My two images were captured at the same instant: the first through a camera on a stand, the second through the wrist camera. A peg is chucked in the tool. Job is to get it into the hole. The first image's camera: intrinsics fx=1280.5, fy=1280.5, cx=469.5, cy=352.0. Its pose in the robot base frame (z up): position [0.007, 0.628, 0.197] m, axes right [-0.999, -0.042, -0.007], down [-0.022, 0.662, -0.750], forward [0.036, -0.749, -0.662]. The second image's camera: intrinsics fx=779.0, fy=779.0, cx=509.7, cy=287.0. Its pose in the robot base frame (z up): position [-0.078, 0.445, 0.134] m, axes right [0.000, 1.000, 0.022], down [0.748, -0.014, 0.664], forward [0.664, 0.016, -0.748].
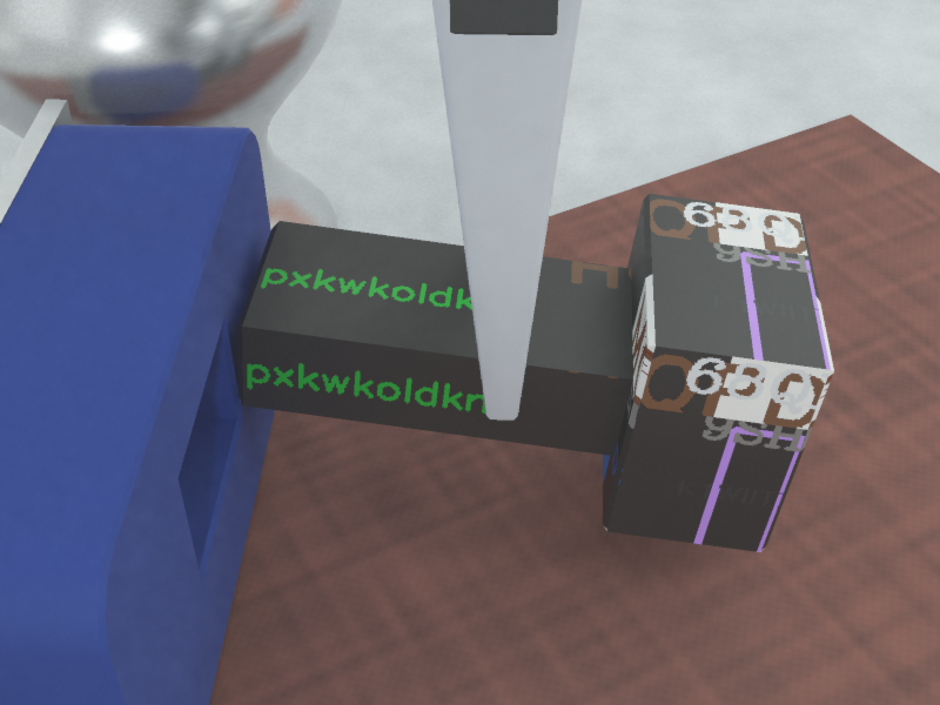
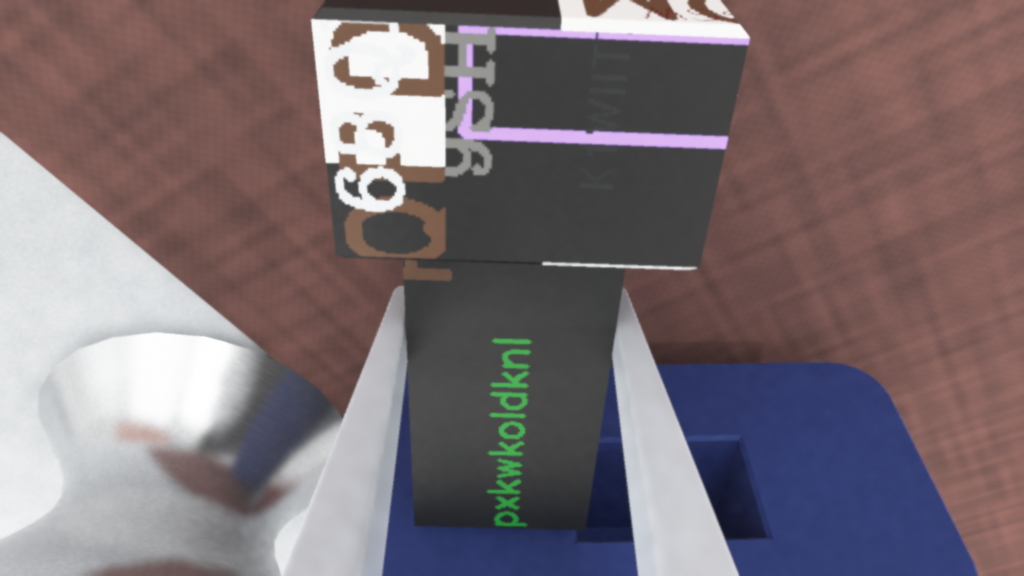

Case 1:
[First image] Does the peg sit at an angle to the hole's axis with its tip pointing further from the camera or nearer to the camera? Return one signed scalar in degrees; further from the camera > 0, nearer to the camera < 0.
-2
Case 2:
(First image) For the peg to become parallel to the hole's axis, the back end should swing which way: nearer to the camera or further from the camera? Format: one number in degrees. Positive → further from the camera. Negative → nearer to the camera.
-2
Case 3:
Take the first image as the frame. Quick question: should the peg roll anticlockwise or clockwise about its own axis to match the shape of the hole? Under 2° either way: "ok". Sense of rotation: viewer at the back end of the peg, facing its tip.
ok
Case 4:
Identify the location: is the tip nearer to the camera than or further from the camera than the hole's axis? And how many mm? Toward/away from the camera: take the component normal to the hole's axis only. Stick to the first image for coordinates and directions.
Further, 23 mm
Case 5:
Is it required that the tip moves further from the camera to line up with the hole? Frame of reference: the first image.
No
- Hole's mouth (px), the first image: (213,445)
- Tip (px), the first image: (255,309)
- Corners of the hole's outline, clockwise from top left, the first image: (224,321), (241,418), (202,575), (180,478)
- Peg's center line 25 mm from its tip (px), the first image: (387,327)
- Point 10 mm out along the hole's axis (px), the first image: (272,446)
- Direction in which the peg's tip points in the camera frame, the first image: [-0.99, -0.13, 0.00]
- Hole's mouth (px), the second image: (662,485)
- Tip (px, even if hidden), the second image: (500,493)
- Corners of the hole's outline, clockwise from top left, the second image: (568,441), (738,438), (768,535), (577,539)
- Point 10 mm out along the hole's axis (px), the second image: (669,456)
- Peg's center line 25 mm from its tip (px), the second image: (505,401)
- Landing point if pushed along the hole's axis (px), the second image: (500,497)
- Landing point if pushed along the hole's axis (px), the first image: (246,309)
